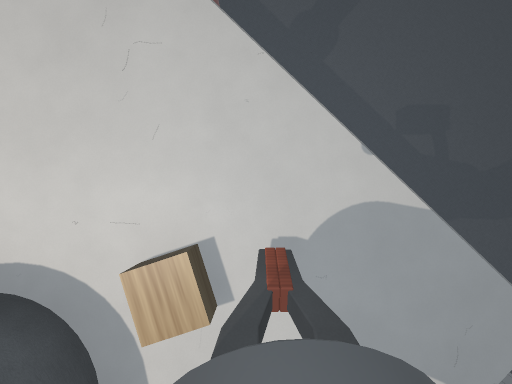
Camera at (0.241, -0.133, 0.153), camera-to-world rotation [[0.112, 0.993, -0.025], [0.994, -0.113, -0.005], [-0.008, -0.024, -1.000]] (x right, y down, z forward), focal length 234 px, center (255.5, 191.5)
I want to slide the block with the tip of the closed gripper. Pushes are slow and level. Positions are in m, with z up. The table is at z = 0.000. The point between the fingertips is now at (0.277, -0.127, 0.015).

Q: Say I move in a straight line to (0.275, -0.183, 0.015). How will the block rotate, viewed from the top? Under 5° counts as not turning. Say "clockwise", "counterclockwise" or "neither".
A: counterclockwise

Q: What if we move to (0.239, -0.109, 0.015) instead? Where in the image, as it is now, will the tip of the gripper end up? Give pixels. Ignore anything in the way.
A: (299, 190)

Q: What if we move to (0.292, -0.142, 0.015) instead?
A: (253, 285)

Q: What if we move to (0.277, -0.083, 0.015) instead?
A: (350, 248)

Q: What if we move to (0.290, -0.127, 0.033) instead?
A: (280, 292)
